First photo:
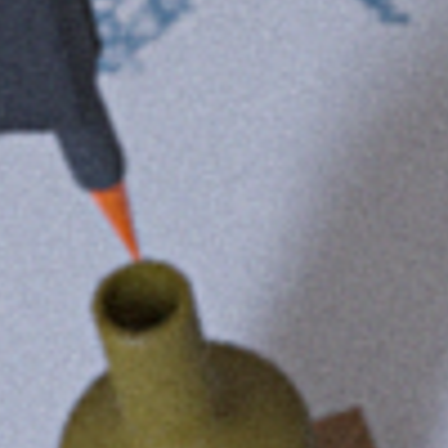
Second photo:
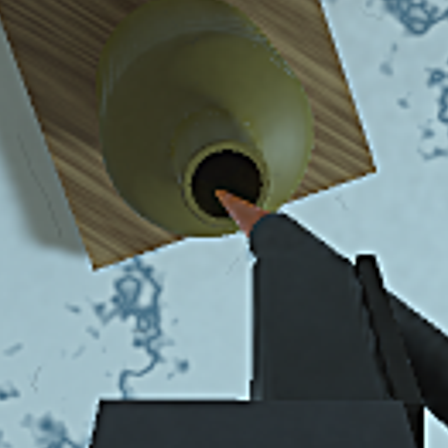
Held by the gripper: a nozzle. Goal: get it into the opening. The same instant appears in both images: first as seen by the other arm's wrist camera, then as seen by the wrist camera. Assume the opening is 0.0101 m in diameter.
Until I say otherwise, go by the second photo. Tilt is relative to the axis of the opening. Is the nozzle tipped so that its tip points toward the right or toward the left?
Its tip points toward the left.
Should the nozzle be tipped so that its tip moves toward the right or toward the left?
Its tip should move toward the right.
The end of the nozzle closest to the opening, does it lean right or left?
It leans left.
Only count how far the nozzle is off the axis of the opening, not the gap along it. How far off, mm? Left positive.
1.6 mm
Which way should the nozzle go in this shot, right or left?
It should go right.
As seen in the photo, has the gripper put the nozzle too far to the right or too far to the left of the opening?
It has put it too far to the left.
